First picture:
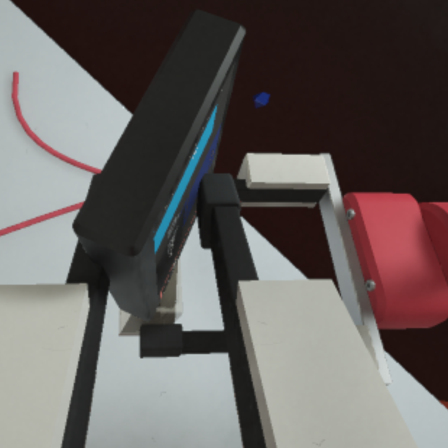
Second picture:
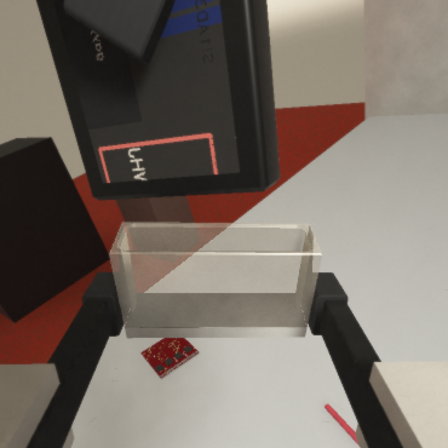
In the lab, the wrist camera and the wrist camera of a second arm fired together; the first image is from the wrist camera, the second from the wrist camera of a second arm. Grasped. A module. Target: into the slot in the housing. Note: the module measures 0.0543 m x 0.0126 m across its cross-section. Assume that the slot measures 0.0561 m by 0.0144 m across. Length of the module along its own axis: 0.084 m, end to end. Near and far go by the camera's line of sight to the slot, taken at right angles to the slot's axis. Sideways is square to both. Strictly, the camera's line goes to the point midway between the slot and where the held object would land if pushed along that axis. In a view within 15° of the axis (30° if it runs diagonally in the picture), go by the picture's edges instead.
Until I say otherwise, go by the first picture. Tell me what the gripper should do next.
Tilt the module's back end 8 deg right and 14 deg away from the camera, pivoting on its tip. Turn it 24 deg counterclockwise, as seen from its back end. Move the module 4.4 mm left and 8.8 mm away from the camera. Then push it straight in.
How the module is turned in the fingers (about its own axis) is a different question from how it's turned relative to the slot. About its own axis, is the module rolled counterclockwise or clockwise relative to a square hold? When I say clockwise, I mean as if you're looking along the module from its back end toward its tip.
clockwise
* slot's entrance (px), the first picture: (157, 236)
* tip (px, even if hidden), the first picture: (166, 244)
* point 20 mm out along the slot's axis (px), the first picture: (169, 212)
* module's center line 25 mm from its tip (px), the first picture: (166, 220)
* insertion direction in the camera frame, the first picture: [-0.27, 0.52, 0.81]
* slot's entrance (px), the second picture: (216, 236)
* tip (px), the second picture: (181, 192)
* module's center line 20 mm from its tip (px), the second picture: (166, 113)
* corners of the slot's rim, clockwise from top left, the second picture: (127, 224), (304, 225), (313, 250), (117, 249)
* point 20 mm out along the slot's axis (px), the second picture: (216, 171)
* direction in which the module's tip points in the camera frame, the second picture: [0.13, 0.90, 0.42]
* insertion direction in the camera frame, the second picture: [-0.02, 0.78, 0.62]
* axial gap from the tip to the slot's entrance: 14.1 mm
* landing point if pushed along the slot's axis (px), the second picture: (183, 236)
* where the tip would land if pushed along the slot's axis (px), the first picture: (157, 259)
